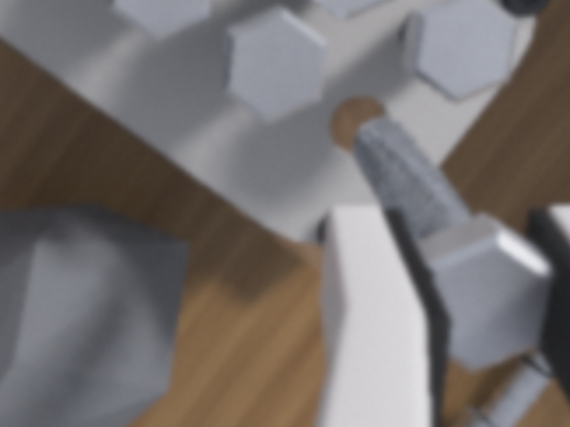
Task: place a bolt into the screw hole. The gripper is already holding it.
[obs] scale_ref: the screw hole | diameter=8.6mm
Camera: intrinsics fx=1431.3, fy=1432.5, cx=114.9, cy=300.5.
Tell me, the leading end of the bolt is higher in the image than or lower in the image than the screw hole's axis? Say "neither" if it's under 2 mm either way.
neither
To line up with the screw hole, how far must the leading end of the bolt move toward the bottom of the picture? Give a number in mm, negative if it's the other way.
-0.2
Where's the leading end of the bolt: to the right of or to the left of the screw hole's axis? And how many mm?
0.0 mm
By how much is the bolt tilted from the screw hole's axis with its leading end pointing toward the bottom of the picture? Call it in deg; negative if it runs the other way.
-7
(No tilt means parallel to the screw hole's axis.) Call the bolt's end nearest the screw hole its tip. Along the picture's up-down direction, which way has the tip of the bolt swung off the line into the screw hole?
Upward
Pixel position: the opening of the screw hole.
(360, 126)
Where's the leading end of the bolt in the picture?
(381, 146)
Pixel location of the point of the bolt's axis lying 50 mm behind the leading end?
(478, 293)
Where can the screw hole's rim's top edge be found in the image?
(361, 95)
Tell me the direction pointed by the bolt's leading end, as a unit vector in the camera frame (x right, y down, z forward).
[-0.01, -0.38, 0.92]
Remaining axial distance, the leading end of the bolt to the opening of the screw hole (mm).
Hard to tell when looking along the axis: roughly 9 to 30 mm. A side view would help.
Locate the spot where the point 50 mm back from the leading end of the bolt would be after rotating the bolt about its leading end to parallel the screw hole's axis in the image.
(476, 229)
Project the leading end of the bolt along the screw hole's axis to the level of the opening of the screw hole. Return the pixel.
(360, 127)
